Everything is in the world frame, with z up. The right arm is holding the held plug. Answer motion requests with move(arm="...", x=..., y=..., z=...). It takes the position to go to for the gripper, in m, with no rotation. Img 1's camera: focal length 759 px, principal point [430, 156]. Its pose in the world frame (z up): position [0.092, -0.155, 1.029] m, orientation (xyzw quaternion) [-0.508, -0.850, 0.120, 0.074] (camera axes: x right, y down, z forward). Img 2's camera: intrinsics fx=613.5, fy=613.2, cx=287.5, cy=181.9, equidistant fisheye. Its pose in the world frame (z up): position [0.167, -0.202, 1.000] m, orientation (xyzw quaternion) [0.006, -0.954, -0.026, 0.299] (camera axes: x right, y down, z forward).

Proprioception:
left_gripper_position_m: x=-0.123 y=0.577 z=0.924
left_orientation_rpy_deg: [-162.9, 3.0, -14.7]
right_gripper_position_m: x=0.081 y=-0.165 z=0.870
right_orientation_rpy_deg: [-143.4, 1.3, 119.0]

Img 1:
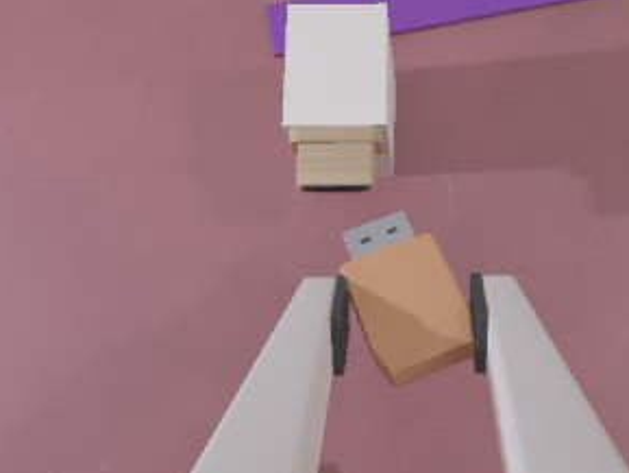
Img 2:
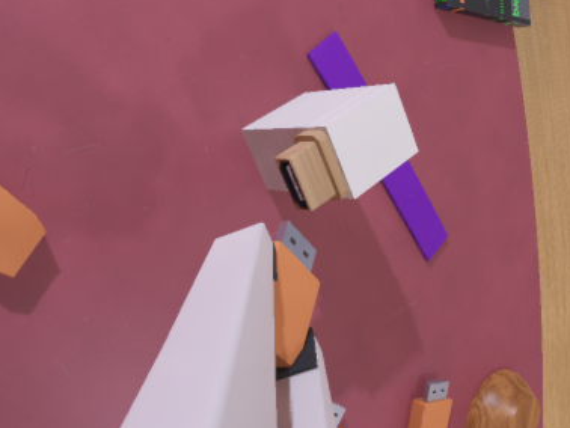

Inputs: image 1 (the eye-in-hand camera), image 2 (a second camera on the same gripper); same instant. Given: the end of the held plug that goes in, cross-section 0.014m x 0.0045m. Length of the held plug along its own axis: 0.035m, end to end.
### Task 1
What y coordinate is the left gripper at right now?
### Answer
0.577
